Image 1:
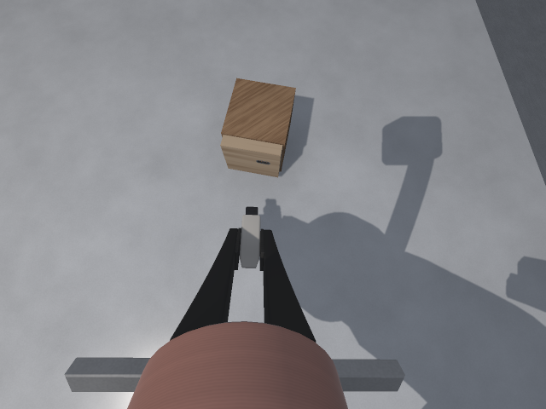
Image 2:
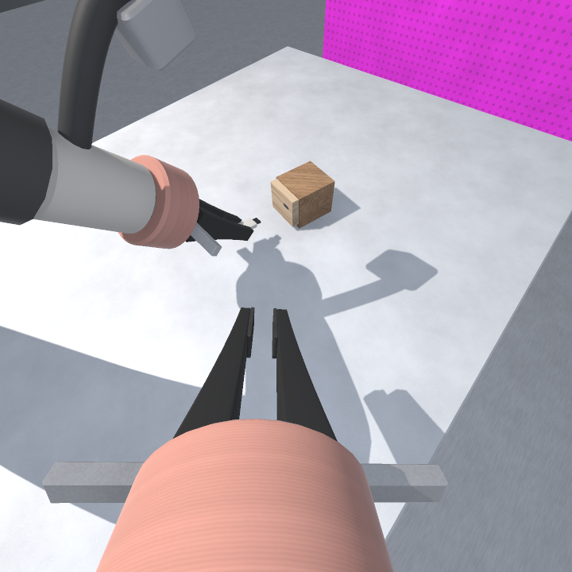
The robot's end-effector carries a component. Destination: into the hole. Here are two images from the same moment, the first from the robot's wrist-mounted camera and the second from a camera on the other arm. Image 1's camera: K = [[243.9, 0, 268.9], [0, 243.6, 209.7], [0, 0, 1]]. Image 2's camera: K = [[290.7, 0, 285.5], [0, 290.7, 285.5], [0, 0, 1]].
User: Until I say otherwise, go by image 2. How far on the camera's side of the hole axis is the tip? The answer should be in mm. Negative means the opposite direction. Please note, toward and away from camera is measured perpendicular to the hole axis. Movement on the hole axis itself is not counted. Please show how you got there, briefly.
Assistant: Image 2: tip at (258, 220), hole at (286, 206)
Image 1: tip at (252, 207), hole at (263, 162)
Let g be the gap along the axis, d the offset away from image 2's camera, and s the offset downward in image 2
s ≈ -0.2 mm
In image 2 it looks 32.0 mm out along the axis: 0.92 g + 0.4 d = 32.0
In image 1 it looks -0.9 mm across the axis (right is positive): -0.59 d + 0.81 s = -0.9
Solving: g = 34.2 mm, d = 1.3 mm
Answer: -1.3

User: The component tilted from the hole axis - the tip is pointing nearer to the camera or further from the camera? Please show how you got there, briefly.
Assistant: If it were straight, the component would be seen about 72° from end-on
It's seen about 56° from end-on
Its back end leans 72 - 56 = 16° nearer to the camera, so its tip points further from the camera
Answer: Further
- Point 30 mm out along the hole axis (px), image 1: (254, 201)
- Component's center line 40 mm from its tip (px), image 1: (249, 265)
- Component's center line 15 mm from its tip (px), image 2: (247, 225)
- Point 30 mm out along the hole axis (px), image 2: (262, 218)
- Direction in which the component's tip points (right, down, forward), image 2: [0.70, -0.47, 0.53]
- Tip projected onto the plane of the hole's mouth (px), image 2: (285, 206)
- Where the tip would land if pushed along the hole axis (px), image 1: (261, 162)
